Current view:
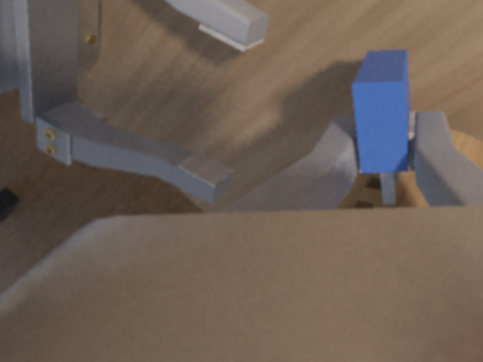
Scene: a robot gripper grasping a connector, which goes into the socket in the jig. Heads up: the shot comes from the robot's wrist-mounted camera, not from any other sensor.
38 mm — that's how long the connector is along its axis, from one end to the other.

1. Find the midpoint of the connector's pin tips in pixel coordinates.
(391, 180)

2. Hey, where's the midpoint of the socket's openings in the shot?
(376, 181)

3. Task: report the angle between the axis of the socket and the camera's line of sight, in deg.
49°

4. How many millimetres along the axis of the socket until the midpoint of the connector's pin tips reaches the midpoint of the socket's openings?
5.2 mm

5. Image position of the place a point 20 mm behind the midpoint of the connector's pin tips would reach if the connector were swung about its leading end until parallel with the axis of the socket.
(386, 129)

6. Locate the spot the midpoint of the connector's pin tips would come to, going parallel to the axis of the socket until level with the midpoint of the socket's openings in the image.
(393, 192)

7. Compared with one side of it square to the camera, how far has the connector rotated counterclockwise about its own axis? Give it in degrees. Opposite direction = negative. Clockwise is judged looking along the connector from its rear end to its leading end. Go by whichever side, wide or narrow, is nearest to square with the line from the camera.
-5

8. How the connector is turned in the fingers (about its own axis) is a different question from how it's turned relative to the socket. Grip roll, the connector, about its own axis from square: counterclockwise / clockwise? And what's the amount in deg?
0°

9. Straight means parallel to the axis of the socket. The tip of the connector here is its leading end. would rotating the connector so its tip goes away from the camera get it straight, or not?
yes

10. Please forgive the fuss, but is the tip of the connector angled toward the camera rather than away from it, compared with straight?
Yes

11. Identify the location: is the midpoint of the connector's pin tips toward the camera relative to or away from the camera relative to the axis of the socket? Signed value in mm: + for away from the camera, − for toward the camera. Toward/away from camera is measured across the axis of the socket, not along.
-6.4

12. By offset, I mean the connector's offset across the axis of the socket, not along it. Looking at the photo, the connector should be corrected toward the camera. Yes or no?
No

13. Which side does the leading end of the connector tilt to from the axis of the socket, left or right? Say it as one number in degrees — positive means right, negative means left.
-2

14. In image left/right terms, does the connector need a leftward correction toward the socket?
Yes

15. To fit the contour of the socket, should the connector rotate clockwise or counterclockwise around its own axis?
Clockwise

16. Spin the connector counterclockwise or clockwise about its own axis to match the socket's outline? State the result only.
Clockwise

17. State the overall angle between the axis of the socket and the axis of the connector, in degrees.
13°

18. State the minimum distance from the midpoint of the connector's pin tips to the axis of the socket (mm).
8.2 mm
